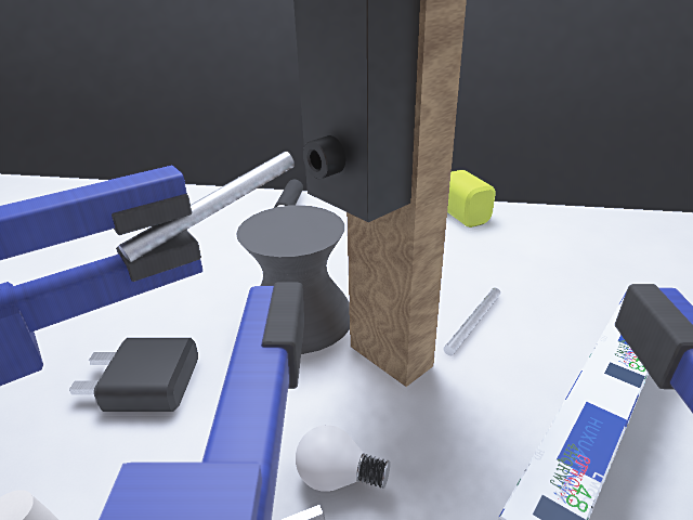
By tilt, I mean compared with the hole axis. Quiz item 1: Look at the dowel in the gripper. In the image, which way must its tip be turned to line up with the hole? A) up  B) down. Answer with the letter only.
B
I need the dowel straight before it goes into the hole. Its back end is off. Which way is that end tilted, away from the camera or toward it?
Away from the camera.
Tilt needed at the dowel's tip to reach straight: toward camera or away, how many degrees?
Away, 4°
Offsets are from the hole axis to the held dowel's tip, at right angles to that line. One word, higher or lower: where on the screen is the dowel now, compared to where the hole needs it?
higher
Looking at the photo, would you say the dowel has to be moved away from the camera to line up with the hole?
No
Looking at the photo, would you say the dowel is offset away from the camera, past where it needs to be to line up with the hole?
Yes
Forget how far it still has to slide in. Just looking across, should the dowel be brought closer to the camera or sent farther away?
closer
